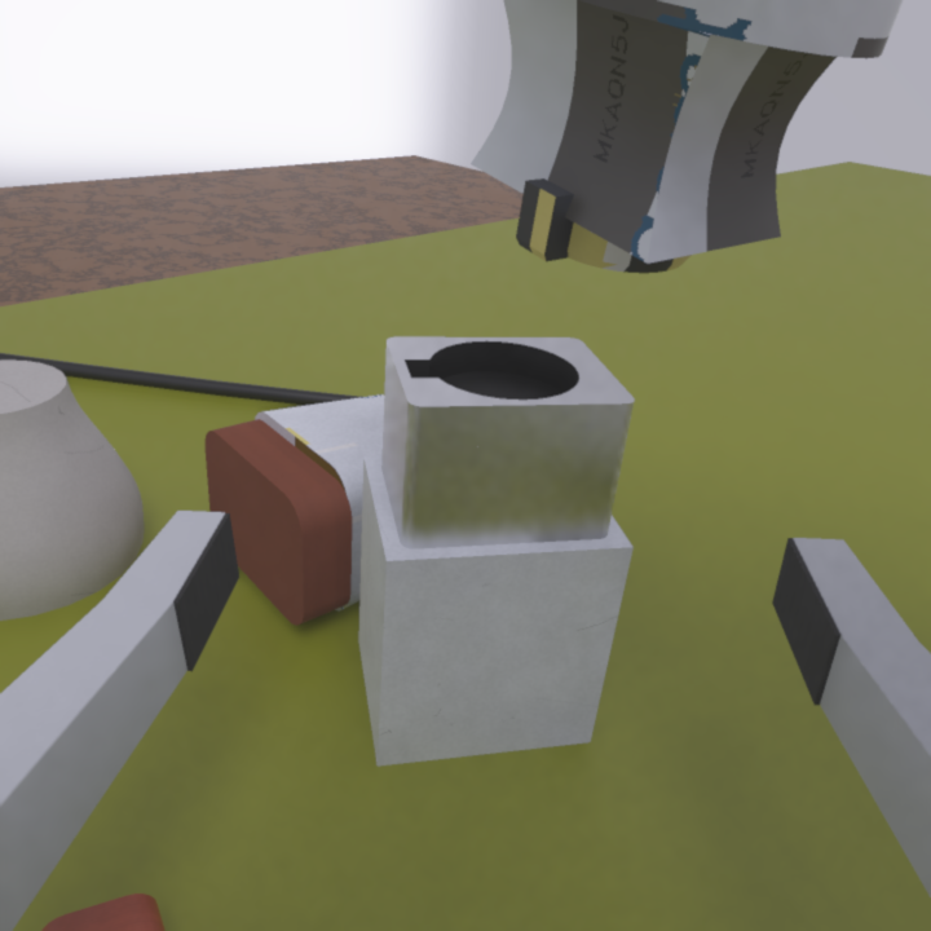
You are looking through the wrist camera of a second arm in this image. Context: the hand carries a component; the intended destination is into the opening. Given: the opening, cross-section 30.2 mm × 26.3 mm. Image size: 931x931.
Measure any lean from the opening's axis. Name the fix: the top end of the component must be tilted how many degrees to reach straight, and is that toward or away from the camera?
7.5 degrees away from the camera
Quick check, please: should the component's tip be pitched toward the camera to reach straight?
Yes
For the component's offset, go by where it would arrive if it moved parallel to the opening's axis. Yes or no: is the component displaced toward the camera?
Yes
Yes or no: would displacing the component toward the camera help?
No
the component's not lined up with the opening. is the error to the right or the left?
to the right
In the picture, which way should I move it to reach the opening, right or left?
left
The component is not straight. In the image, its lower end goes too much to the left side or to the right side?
left
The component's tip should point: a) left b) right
b
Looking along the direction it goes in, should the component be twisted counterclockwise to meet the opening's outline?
No.
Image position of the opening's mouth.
(504, 368)
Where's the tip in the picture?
(610, 240)
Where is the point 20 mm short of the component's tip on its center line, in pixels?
(644, 98)
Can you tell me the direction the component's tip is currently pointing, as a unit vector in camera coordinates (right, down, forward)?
[-0.13, 0.79, 0.60]
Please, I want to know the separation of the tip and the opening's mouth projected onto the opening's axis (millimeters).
25.6
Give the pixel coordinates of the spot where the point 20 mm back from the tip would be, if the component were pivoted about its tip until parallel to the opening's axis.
(634, 94)
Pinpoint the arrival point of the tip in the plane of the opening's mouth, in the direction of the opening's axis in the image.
(584, 396)
